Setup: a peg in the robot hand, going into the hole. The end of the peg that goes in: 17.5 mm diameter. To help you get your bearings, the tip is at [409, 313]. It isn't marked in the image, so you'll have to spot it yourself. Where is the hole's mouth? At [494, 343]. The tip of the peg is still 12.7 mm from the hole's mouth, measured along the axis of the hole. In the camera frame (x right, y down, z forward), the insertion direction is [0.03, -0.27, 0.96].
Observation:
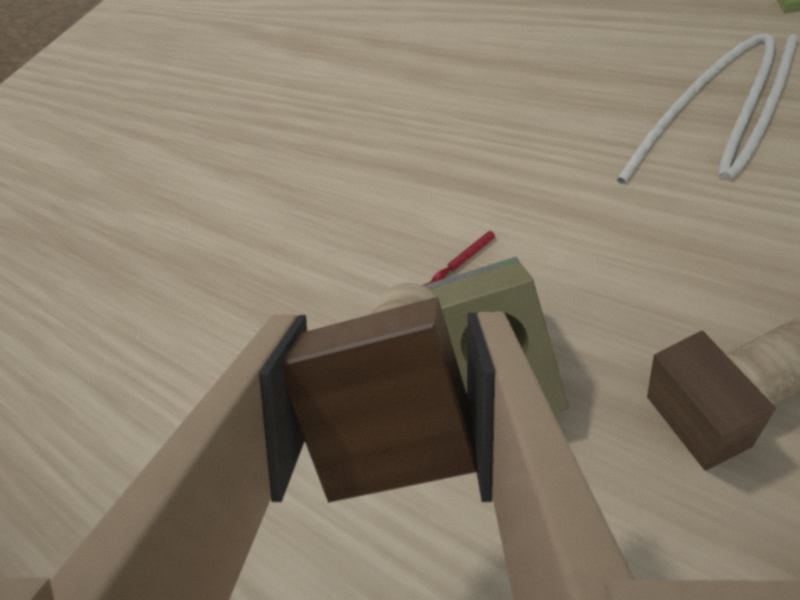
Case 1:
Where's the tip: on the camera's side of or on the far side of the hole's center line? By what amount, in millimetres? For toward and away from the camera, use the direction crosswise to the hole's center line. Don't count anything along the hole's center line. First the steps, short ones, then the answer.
Tip at [409, 313], hole at [494, 343]
Gap along the axis ≈ 12.7 mm
Pushed straight in, it lands at [409, 300]
Its miss has a component of 57.8 px towards the camera
Scale that way ≈ 3.35 px/mm
Offset = 57.8 / 3.35 = 17.3 mm
Answer: 17.3 mm to the camera's side
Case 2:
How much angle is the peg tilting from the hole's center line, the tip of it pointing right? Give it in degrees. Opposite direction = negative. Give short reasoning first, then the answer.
Tip at [409, 313]
50 mm back along its center line: [384, 396]
If it were straight, that would be at [404, 395]
The difference has a component of 19.6 px left
At about 5.61 px/mm, that's 19.6 / 5.61 = 3.5 mm
Its tail end leans asin(3.5 / 50) = 4° that way, so its tip points right
Answer: 4
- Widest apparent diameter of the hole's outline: 68 px
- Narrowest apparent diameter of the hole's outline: 63 px
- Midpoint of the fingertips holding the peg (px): [388, 366]
